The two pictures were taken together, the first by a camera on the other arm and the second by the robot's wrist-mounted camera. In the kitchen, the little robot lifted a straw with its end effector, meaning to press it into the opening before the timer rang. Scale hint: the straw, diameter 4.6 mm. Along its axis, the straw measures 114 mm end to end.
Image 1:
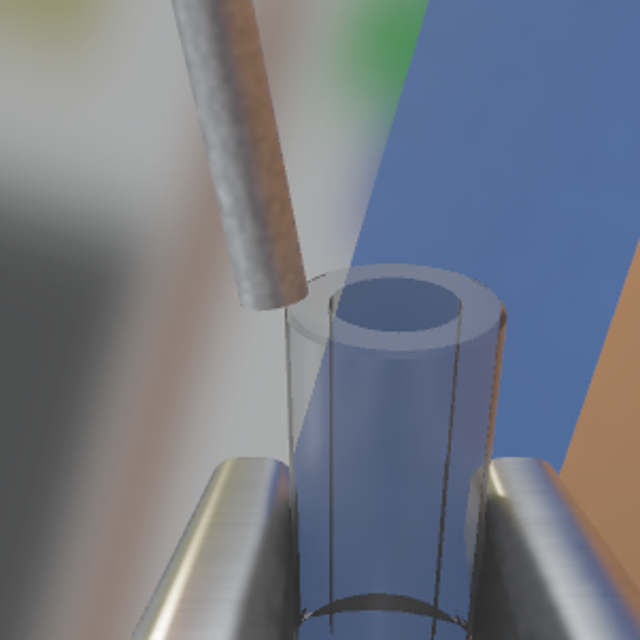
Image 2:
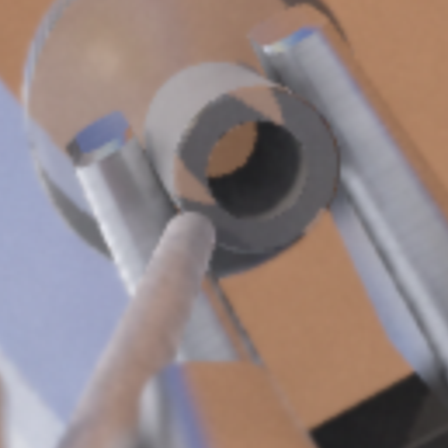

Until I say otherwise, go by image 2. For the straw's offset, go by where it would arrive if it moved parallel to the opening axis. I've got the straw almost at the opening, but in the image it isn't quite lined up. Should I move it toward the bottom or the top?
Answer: top
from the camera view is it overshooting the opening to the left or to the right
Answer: to the left
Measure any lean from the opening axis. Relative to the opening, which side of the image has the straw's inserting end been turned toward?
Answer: Right
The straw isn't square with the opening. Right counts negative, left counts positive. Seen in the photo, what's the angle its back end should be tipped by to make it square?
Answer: -11°
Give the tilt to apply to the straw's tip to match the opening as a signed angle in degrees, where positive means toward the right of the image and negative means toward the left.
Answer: -11°
